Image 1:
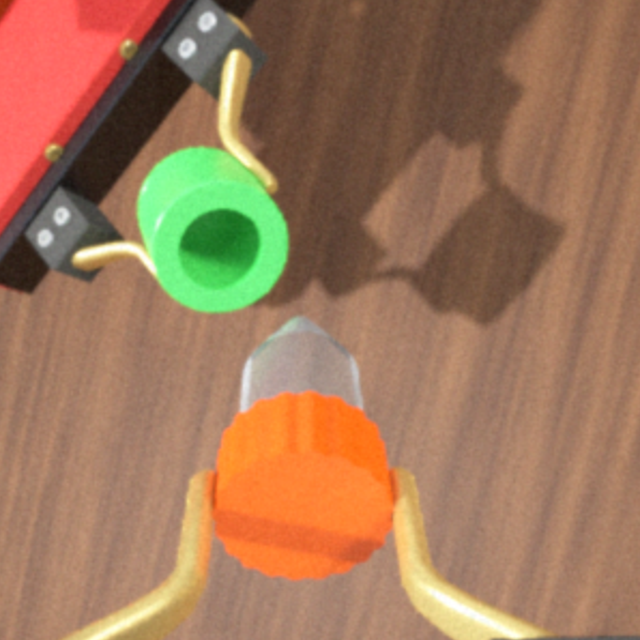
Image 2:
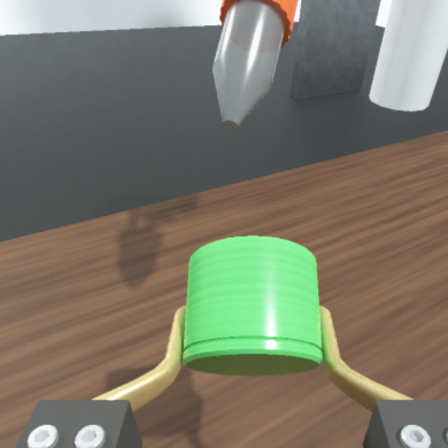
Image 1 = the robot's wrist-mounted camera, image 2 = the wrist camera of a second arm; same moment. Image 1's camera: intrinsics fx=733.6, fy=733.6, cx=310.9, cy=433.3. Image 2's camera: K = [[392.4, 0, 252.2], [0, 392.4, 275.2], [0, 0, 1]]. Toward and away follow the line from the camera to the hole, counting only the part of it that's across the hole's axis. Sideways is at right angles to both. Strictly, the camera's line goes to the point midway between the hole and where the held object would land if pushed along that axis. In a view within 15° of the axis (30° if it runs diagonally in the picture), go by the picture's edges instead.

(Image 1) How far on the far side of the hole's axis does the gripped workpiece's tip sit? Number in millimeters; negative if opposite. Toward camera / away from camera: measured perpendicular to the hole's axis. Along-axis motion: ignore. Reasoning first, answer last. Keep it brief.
Image 1: leading end at (300, 327), hole at (221, 250)
Image 2: leading end at (230, 124), hole at (252, 265)
Let g be the gap along the axis, d the offset away from image 1's camera, and s the offset to the right in image 1
s ≈ 6.7 mm
In image 1 it looks 18.9 mm out along the axis: 0.43 g + 0.9 d - 0.04 s = 18.9
In image 2 it looks 44.0 mm out along the axis: 0.91 g - 0.38 d - 0.15 s = 44.0
Solving: g = 48.6 mm, d = -1.9 mm
Answer: -1.9
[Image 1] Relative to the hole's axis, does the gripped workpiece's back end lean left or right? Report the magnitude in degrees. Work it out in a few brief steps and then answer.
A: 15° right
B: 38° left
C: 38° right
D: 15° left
Leading end at (300, 327)
50 mm back along its center line: (303, 518)
If it were straight, that would be at (404, 502)
The difference has a component of 96.0 px left
At about 7.34 px/mm, that's 96.0 / 7.34 = 13.1 mm
Its back end leans asin(13.1 / 50) = 15° that way, so its leading end points right
Answer: D
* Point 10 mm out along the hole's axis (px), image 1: (230, 268)
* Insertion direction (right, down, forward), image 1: [-0.30, -0.59, 0.75]
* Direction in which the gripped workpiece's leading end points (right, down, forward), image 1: [-0.02, -0.63, 0.78]
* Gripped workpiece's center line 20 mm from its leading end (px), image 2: (244, 70)
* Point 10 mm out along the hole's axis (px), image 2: (252, 231)
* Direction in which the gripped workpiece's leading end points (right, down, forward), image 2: [-0.21, 0.96, -0.19]
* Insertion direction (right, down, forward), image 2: [0.00, 0.93, -0.38]
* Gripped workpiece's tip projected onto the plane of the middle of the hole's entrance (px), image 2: (226, 266)
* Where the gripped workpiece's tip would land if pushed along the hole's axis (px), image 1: (242, 230)
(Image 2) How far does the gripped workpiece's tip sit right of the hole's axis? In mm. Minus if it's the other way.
-6.9
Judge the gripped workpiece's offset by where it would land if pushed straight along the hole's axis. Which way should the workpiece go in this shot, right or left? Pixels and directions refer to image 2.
It should go right.
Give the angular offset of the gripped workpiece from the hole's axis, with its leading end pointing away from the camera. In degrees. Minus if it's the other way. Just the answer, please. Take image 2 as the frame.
+11
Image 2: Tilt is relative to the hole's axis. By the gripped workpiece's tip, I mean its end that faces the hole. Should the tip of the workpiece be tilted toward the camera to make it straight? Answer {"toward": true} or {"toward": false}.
{"toward": true}
